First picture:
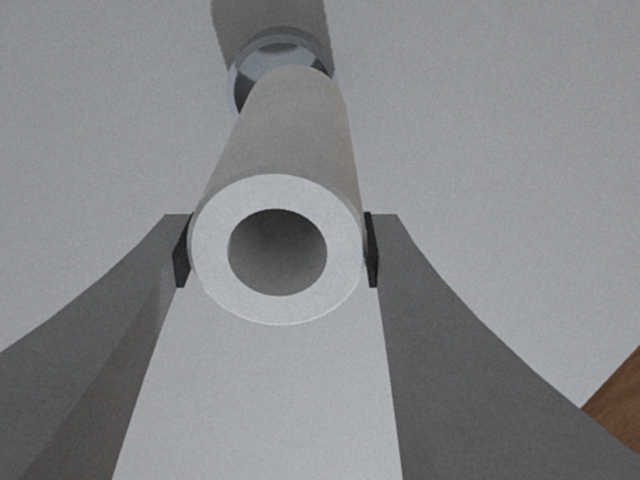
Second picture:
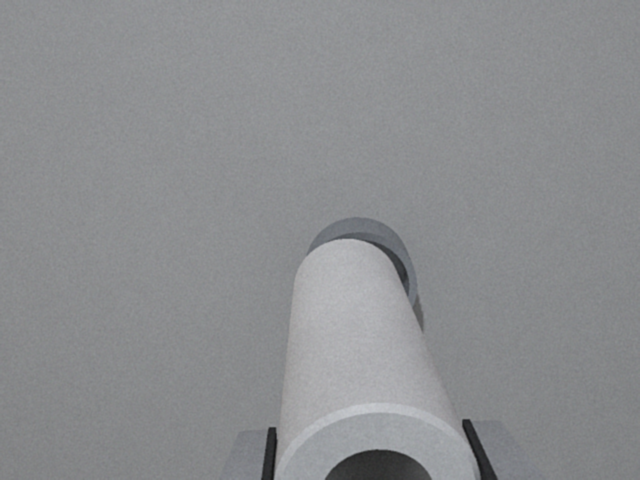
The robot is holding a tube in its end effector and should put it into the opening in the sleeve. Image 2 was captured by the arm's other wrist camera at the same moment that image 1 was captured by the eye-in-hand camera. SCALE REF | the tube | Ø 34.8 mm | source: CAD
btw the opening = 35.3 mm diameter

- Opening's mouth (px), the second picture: [359, 287]
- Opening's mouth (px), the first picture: [282, 94]
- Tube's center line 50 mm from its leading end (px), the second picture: [357, 364]
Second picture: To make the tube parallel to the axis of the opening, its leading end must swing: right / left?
Right
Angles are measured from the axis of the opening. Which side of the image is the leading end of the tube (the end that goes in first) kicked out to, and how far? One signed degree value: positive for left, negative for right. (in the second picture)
2°
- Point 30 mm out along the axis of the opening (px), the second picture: [363, 323]
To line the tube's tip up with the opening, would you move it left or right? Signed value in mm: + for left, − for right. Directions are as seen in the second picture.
-4.4
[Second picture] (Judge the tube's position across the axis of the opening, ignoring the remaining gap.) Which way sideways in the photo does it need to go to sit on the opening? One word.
right
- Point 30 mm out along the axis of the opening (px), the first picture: [280, 117]
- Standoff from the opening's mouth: 13.6 mm
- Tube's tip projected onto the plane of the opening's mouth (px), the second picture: [345, 275]
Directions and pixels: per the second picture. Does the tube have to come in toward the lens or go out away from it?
out
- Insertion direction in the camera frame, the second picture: [0.03, -0.28, 0.96]
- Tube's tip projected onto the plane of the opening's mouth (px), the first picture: [296, 106]
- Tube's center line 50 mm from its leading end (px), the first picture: [288, 169]
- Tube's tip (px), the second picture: [346, 289]
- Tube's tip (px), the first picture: [296, 117]
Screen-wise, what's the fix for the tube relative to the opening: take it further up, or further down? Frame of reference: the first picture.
Take it further up on the screen.
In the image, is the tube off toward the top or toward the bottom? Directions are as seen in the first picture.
Bottom
